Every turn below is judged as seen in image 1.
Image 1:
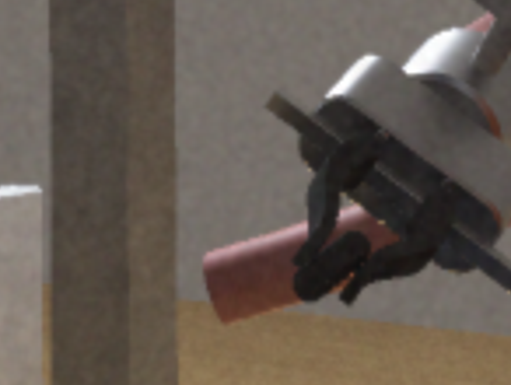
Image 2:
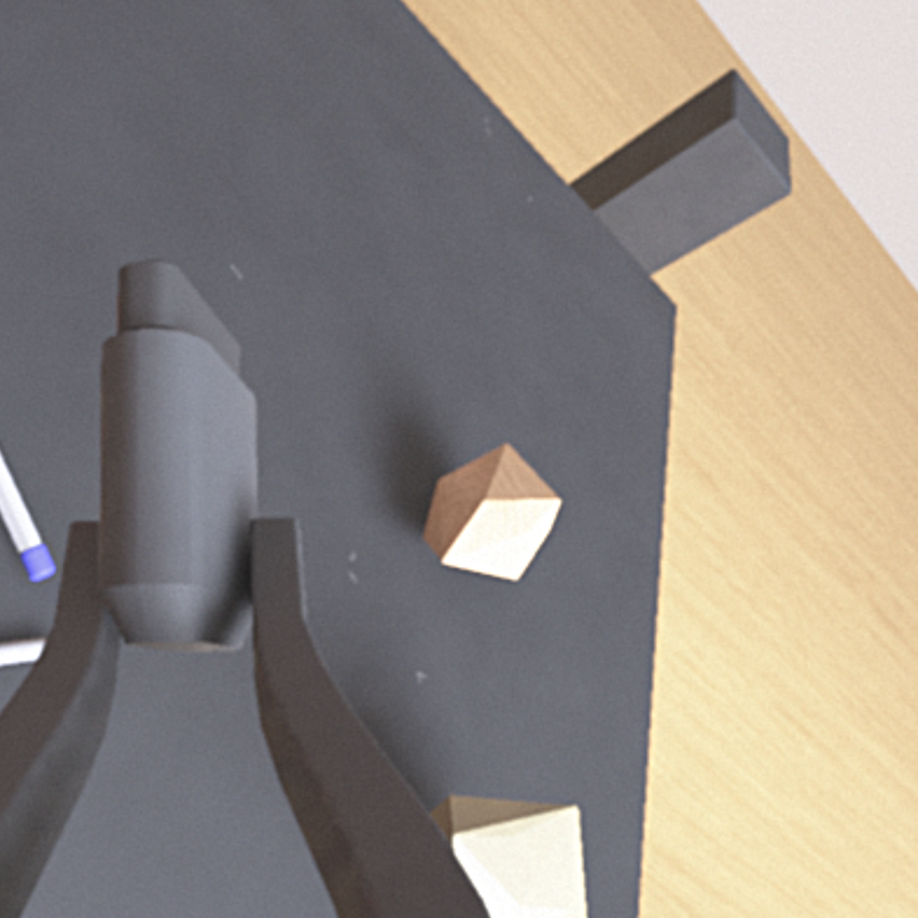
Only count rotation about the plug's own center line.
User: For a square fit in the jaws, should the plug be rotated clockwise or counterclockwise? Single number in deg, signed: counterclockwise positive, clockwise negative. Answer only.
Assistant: 15
